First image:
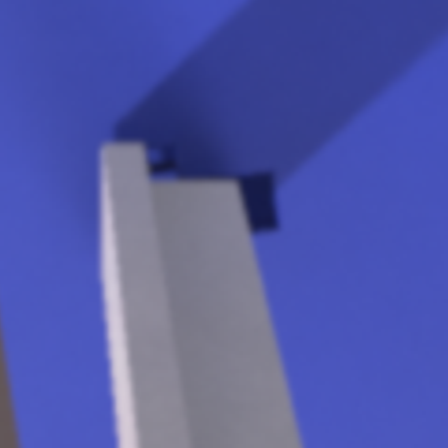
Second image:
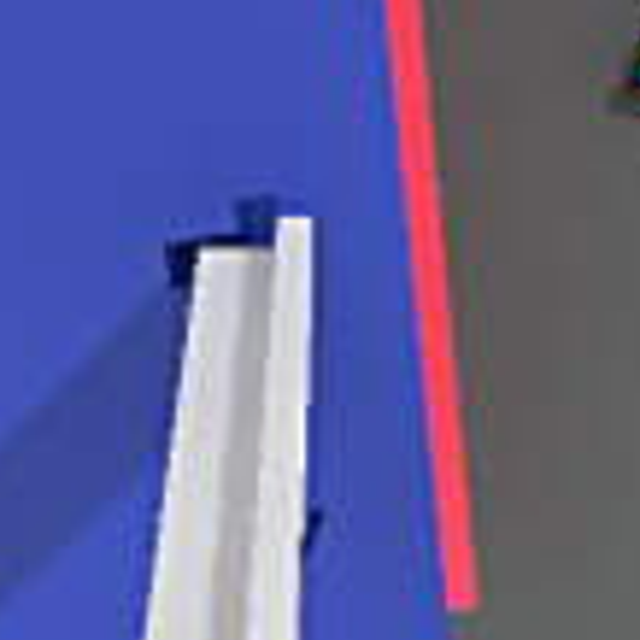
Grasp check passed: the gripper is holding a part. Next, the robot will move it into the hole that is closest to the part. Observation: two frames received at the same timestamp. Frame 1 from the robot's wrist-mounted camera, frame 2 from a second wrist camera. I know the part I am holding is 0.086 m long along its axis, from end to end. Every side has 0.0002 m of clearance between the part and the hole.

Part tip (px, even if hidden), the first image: (168, 203)
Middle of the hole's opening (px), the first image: (205, 209)
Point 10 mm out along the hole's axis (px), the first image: (208, 266)
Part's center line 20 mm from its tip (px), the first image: (190, 330)
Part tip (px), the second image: (256, 268)
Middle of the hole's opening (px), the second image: (225, 260)
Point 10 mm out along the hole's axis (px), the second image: (226, 320)
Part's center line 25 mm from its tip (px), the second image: (241, 427)
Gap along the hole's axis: 0.0004 m
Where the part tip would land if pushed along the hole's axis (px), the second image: (255, 266)
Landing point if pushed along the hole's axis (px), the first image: (168, 201)
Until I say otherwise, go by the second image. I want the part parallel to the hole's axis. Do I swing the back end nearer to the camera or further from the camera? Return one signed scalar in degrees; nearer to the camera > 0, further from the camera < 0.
-1
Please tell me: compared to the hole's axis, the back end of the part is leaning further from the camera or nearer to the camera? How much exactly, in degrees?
Nearer, 1 degree
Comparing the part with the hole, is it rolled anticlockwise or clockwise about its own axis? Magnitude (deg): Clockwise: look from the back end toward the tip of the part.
Clockwise, 8 degrees
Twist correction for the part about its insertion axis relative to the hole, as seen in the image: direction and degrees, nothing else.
counterclockwise 8°
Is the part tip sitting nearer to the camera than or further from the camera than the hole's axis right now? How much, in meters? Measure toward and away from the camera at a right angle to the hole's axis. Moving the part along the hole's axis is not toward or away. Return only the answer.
Further, 0.0006 m
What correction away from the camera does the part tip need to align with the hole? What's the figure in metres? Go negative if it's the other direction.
-0.0006
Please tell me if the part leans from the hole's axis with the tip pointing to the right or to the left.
Right
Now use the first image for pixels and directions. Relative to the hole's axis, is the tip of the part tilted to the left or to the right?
Left
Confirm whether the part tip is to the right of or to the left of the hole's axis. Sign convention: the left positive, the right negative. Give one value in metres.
0.0022
